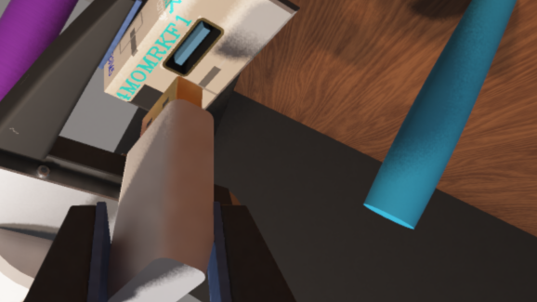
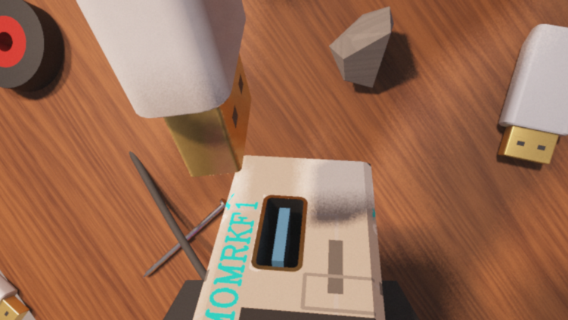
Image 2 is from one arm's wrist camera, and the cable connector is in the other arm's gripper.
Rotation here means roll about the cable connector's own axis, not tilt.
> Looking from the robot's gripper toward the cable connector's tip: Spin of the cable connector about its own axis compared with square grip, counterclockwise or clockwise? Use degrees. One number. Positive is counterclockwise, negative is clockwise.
-30.4

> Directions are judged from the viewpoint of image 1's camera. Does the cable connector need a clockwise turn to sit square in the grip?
No

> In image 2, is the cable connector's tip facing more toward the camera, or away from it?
Away
